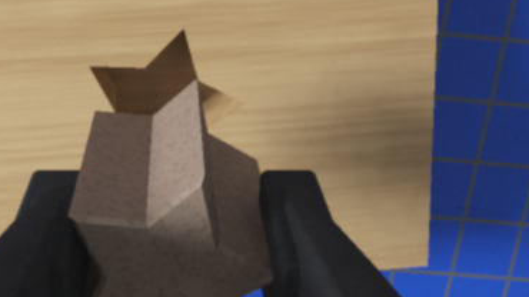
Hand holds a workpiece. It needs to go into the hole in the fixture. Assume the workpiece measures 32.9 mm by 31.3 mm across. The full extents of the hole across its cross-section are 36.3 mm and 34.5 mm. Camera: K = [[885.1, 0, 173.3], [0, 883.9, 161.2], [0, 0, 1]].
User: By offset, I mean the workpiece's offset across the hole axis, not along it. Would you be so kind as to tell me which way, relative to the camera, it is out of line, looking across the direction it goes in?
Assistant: Away from the camera
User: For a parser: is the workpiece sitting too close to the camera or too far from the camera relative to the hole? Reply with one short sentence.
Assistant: It is too far from the camera.
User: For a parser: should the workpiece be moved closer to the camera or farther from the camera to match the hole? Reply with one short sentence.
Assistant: It should be moved closer to the camera.
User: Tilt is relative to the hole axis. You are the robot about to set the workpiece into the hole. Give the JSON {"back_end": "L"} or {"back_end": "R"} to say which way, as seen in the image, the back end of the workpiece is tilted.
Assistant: {"back_end": "L"}
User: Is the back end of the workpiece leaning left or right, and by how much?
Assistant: Left, 3°
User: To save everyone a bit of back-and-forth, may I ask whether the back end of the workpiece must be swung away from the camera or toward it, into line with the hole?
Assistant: Toward
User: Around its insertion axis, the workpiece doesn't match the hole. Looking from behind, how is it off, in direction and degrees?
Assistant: Clockwise by 3°
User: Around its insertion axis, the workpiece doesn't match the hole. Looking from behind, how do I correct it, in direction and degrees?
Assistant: Counter-clockwise by 3°
